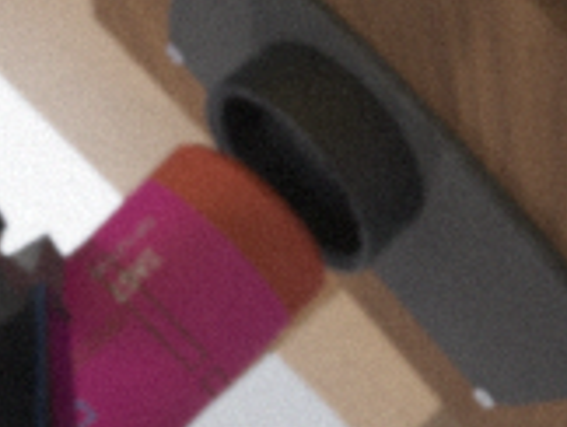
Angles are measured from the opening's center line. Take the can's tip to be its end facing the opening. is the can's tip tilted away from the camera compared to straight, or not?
no
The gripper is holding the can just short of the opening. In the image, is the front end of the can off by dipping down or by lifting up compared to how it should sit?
up
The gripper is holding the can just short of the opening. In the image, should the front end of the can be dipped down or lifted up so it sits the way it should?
down
